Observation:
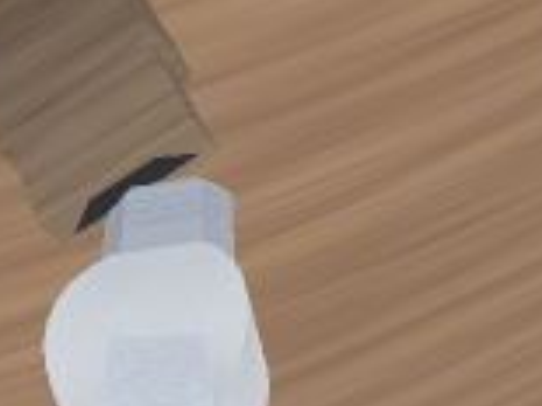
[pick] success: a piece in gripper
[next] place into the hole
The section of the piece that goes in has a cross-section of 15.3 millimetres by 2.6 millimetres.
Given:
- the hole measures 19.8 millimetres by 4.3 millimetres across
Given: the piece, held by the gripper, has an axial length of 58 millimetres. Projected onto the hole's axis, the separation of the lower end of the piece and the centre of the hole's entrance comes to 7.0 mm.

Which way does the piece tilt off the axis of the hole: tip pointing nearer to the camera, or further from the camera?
further
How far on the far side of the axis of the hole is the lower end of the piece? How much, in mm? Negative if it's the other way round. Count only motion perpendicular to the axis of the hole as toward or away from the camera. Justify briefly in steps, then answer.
Tip at (166, 189), hole at (129, 187)
Gap along the axis ≈ 7.0 mm
Pushed straight in, it lands at (146, 150)
Its miss has a component of 25.2 px nearer to the camera
Scale that way ≈ 5.2 px/mm
Offset = 25.2 / 5.2 = 4.8 mm
Answer: -4.8
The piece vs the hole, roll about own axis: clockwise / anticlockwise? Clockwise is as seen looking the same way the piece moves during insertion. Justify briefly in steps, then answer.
Across its tip, its midline runs from (115, 197) to (218, 180)
Matched to the hole, that would run from (121, 208) to (213, 169)
So it's rolled about 16° clockwise
Answer: clockwise
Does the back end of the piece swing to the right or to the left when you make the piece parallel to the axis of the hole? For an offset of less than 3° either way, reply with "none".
right
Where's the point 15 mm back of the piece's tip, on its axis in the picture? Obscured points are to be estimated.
(162, 271)
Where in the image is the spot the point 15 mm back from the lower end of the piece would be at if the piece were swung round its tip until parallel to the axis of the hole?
(214, 280)
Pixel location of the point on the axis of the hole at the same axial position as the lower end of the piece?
(148, 225)
